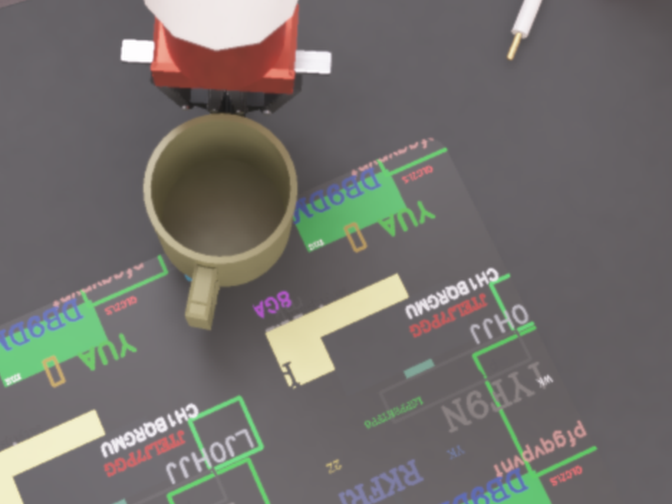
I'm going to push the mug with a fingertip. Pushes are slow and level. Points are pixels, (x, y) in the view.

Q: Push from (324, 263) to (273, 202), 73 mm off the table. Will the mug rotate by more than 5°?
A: Yes.
